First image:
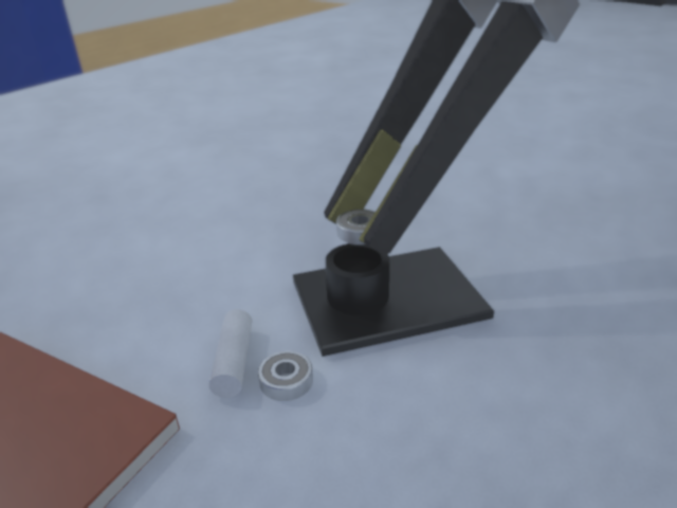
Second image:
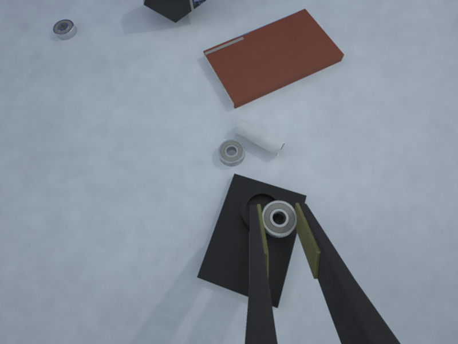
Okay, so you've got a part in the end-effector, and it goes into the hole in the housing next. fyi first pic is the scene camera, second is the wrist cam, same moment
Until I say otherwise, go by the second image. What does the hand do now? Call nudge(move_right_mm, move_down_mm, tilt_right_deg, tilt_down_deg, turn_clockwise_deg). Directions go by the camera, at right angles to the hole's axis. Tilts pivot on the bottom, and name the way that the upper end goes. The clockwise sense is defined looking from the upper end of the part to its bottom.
nudge(-7.8, -7.4, 0, 0, 0)
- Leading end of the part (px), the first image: [360, 232]
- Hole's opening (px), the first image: [357, 259]
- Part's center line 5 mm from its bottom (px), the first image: [360, 221]
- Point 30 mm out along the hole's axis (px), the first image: [356, 192]
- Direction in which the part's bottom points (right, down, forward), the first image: [0.03, 0.84, 0.54]
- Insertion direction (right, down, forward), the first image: [0.03, 0.84, 0.54]
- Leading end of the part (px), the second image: [278, 219]
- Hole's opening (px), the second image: [262, 209]
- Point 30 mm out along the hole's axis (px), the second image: [266, 195]
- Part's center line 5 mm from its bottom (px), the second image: [279, 218]
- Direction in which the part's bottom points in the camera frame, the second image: [0.05, 0.35, 0.93]
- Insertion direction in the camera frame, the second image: [0.05, 0.35, 0.93]
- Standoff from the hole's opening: 6 mm
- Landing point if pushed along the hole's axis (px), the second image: [276, 221]
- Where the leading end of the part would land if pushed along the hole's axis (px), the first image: [360, 245]
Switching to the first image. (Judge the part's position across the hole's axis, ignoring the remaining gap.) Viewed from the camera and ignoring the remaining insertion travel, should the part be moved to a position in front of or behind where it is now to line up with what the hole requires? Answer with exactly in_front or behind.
in_front
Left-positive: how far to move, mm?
1 mm
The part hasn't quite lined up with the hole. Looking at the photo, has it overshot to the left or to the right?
It has overshot to the right.
